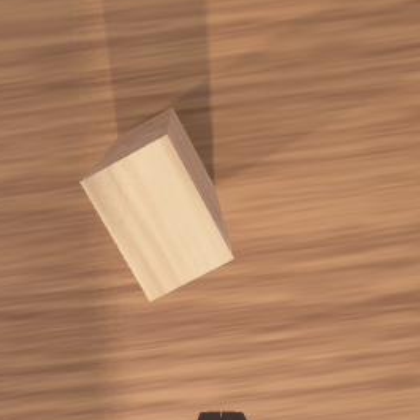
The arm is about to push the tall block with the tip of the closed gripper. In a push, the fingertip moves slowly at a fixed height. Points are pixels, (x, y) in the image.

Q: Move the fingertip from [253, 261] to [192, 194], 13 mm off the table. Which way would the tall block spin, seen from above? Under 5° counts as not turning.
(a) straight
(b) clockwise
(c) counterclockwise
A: a
